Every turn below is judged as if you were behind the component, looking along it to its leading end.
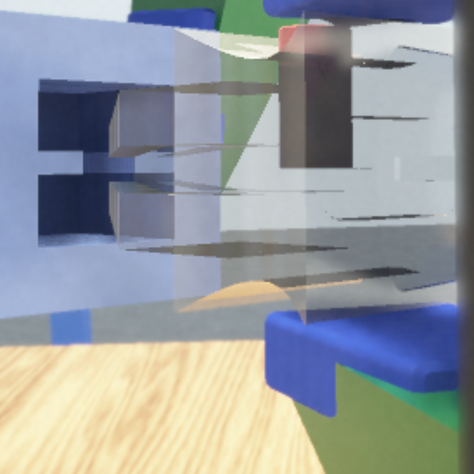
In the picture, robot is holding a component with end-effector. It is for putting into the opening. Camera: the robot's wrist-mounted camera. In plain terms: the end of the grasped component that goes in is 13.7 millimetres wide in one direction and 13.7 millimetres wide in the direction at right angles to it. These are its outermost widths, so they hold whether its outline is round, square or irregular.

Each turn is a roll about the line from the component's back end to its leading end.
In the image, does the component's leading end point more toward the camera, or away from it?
Away
